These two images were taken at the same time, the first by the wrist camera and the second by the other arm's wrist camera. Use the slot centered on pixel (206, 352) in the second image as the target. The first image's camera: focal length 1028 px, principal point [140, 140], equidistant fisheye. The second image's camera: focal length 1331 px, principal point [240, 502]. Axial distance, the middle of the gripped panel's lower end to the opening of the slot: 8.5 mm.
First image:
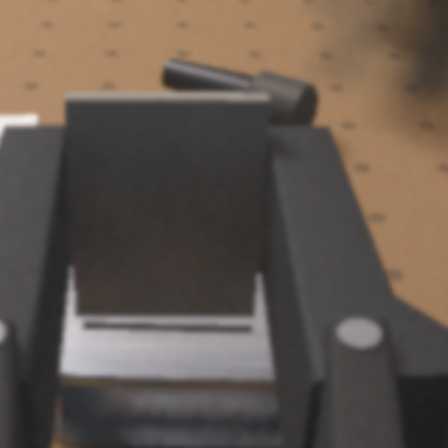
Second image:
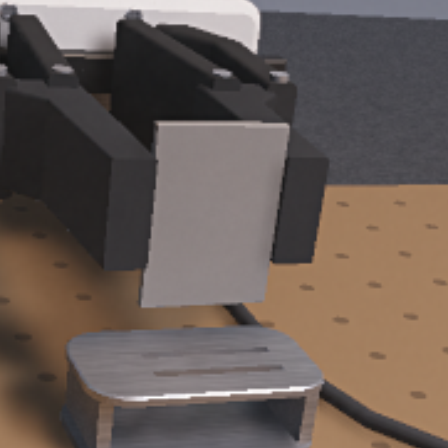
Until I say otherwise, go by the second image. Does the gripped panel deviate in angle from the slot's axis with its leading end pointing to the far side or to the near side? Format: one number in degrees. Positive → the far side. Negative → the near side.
0.0
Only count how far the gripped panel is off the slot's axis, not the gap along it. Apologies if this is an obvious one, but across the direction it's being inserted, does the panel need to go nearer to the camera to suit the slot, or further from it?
nearer
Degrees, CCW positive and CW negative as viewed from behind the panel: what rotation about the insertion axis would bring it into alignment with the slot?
-2.1°
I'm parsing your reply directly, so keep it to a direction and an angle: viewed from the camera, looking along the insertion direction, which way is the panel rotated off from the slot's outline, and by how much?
counterclockwise 2.1°
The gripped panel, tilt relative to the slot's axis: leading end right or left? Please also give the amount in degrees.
0.0 degrees
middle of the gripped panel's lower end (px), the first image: [164, 314]
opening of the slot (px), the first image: [167, 327]
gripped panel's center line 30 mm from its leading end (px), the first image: [166, 154]
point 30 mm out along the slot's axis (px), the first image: [169, 179]
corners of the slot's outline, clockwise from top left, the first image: [82, 320], [252, 324], [253, 334], [81, 330]
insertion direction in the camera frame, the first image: [0.00, 0.87, 0.50]
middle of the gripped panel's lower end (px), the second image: [201, 303]
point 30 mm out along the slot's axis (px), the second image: [222, 220]
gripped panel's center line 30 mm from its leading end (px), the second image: [218, 169]
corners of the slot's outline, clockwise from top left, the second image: [139, 352], [266, 347], [270, 352], [143, 358]
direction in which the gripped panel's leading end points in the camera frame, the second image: [-0.13, 0.84, 0.52]
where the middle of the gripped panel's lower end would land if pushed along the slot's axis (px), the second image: [197, 339]
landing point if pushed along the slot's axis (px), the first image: [164, 353]
